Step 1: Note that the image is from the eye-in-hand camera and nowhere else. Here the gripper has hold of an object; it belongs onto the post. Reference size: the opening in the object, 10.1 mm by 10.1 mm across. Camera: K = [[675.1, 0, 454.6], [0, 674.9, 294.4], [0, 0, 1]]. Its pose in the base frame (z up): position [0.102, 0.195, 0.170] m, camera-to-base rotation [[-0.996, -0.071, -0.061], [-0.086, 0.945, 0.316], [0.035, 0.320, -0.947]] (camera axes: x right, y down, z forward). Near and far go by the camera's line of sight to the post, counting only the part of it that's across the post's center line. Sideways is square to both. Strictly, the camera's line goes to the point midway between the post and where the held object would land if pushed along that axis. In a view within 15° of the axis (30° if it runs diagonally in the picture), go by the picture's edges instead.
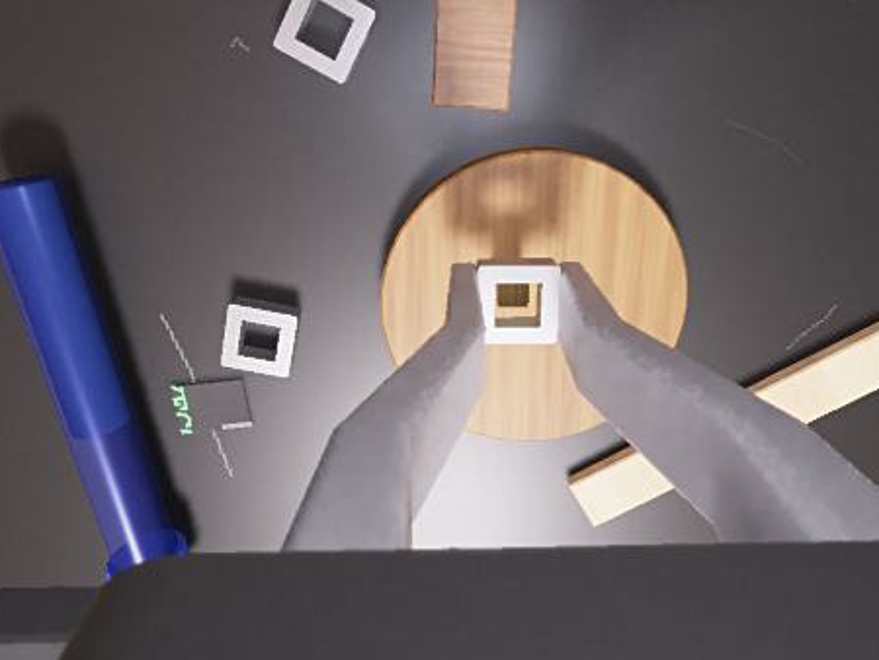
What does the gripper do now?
It's lined up and straight, so slide it straight on.

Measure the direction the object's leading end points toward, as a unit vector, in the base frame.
[0.01, 0.01, -1.00]

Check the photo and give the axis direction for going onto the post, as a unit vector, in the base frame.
[0.00, 0.00, -1.00]

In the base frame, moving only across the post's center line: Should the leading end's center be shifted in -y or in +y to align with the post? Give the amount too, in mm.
0 mm

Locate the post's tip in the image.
x=513, y=292

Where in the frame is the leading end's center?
x=514, y=295

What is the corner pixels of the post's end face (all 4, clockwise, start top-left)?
x=498, y=277, x=529, y=277, x=528, y=307, x=497, y=307

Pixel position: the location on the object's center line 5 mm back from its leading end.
x=516, y=302

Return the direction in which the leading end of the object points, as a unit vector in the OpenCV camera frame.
[-0.04, -0.31, 0.95]

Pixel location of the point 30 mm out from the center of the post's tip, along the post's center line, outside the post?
x=532, y=343

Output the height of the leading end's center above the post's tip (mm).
4

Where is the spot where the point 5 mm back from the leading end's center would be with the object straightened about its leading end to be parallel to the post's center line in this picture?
x=516, y=302

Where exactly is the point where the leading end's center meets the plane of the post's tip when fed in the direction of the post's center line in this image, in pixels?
x=512, y=290
